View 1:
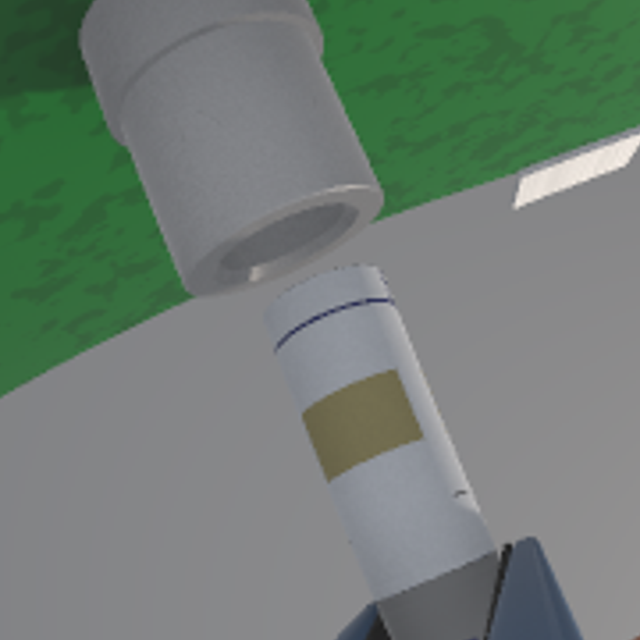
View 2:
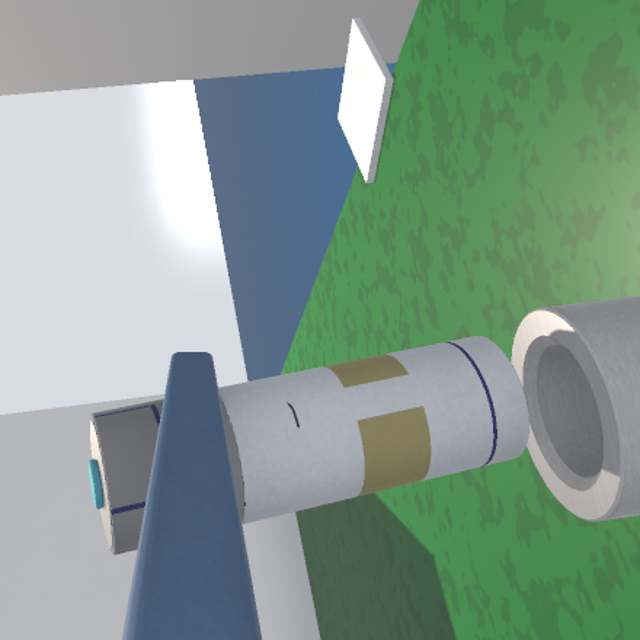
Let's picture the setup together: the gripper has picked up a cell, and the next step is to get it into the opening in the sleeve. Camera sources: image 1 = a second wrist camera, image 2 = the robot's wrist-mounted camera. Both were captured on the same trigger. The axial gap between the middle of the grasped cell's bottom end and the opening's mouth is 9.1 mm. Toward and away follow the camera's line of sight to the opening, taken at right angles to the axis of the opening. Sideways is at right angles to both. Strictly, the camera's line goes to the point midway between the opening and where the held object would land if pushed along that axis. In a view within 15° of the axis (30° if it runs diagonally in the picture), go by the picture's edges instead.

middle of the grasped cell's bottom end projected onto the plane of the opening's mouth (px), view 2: [543, 389]
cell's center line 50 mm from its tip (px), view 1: [436, 577]

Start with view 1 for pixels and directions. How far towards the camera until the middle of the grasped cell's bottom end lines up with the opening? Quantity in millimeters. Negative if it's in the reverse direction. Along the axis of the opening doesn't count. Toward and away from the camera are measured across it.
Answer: 5

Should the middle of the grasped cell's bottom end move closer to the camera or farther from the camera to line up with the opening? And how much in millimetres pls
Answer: closer, 5 mm

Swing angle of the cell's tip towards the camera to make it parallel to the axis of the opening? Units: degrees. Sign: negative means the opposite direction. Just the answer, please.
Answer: 6

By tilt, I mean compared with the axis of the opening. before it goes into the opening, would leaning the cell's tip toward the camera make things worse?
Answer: no
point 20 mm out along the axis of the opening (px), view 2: [448, 426]

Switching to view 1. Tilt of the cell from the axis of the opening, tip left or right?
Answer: right

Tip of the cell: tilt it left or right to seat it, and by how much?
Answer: Left by 3°
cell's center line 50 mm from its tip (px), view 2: [222, 455]
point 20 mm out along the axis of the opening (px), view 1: [335, 354]
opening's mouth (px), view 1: [285, 244]
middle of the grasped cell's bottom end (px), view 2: [494, 395]

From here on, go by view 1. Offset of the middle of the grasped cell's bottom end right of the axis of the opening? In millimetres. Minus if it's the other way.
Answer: 2
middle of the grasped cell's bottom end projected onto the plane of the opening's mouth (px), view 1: [300, 248]
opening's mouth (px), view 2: [559, 411]
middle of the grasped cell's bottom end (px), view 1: [322, 295]
